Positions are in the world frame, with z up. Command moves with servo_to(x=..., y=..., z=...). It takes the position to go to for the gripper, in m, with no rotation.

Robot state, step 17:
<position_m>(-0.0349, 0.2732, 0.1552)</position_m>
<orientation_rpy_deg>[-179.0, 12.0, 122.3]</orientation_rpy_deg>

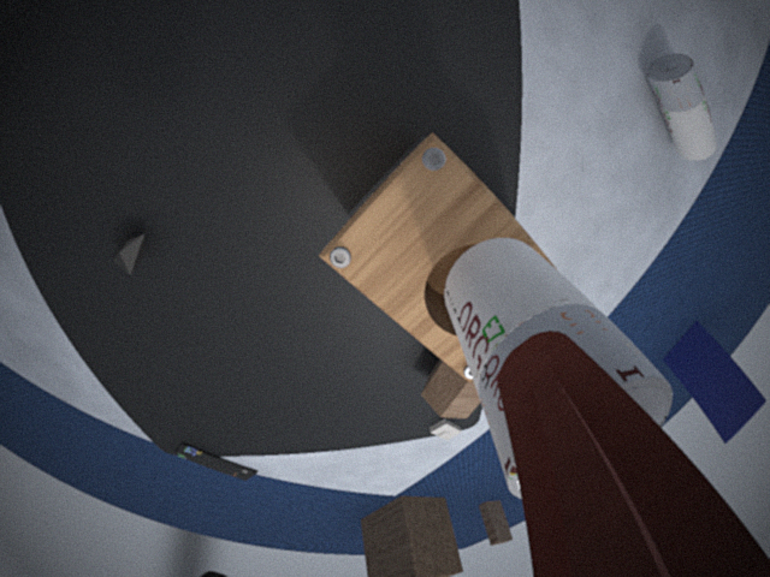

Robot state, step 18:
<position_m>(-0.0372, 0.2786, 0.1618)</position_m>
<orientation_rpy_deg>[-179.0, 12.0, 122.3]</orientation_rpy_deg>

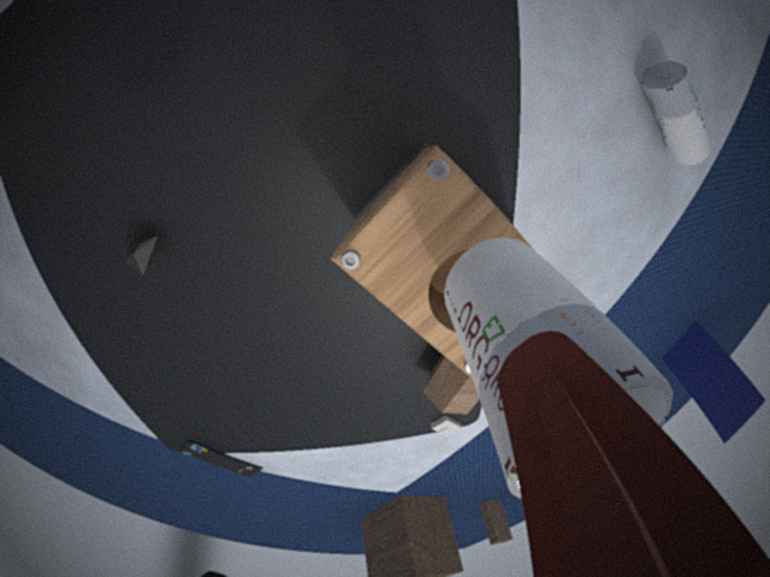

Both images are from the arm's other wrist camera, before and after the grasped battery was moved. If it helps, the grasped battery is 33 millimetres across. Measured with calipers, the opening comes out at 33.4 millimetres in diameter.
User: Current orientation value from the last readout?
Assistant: [-179.0, 12.0, 122.3]
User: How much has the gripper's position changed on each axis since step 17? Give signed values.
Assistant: (-0.0023, 0.0054, 0.0066)
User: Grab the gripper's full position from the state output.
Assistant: (-0.0372, 0.2786, 0.1618)
